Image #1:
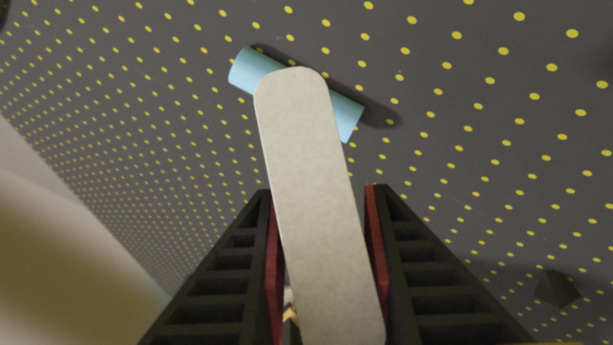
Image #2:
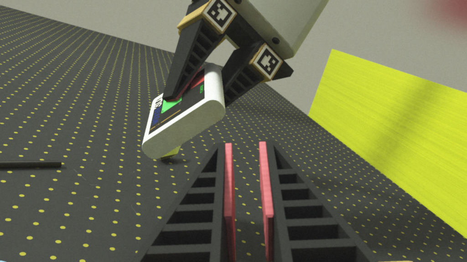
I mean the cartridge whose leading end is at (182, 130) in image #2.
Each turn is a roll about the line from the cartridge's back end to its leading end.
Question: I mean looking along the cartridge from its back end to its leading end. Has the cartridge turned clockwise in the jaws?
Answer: No

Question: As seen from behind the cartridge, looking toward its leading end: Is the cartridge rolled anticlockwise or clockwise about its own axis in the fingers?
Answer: Anticlockwise

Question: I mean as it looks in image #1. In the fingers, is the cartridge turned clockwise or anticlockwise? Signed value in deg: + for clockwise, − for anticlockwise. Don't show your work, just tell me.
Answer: -10

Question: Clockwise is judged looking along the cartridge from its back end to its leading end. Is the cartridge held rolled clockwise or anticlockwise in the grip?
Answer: Anticlockwise
